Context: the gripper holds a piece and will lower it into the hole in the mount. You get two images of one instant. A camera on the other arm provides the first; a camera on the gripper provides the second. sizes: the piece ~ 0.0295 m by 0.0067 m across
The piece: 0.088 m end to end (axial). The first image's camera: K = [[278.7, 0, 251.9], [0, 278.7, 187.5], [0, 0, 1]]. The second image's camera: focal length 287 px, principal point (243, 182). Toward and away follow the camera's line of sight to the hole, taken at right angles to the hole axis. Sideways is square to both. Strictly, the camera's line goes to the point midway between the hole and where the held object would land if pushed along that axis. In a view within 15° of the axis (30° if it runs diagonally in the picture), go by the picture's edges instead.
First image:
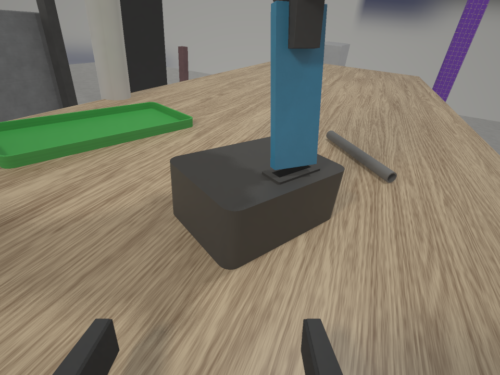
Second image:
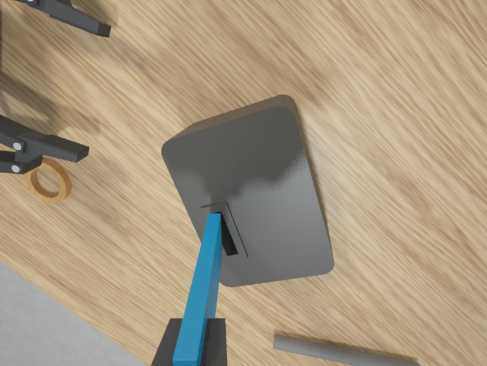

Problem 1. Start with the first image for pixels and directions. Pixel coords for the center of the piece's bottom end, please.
(293, 165)

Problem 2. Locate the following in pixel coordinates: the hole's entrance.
(292, 169)

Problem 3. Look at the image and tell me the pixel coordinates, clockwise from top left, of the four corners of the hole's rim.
(271, 172), (303, 162), (311, 166), (279, 177)

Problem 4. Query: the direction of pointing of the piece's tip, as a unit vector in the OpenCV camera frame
[0.02, 0.92, 0.38]

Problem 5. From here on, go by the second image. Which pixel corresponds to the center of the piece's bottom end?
(215, 236)

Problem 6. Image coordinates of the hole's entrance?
(224, 234)

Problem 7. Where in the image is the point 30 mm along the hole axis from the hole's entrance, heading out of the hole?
(210, 268)

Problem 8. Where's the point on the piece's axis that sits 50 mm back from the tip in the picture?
(204, 300)

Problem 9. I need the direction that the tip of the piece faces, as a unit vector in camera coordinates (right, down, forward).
[0.00, -0.36, 0.93]

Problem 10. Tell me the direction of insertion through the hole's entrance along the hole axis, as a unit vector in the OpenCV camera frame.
[0.17, -0.41, 0.90]

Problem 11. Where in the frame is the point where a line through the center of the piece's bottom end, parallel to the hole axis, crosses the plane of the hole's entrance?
(217, 231)

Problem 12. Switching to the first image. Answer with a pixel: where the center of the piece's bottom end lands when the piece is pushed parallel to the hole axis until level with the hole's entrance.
(292, 172)

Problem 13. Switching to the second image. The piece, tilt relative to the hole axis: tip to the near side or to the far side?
Far side

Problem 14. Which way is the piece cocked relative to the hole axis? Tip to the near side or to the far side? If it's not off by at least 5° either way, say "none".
Far side

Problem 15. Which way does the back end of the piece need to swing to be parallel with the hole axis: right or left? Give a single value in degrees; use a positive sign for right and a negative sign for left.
-8

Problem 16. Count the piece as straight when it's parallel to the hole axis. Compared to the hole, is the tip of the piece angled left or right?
Left.

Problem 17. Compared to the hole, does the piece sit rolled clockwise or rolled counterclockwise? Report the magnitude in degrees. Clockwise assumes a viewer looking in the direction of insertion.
Clockwise, 19°

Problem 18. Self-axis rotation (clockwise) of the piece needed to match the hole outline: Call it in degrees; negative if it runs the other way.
-19
